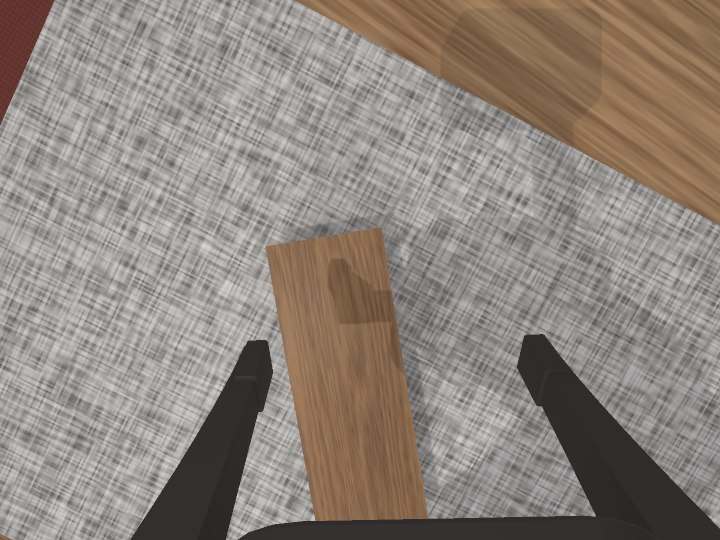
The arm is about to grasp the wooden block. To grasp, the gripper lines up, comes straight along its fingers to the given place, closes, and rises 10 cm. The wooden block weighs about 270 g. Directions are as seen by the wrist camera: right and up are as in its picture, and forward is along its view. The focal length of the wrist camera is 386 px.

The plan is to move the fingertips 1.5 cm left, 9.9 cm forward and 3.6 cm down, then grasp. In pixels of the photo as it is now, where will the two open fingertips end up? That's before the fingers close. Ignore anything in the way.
(284, 381) and (420, 378)

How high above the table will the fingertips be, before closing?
3.1 cm

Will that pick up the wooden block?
Yes
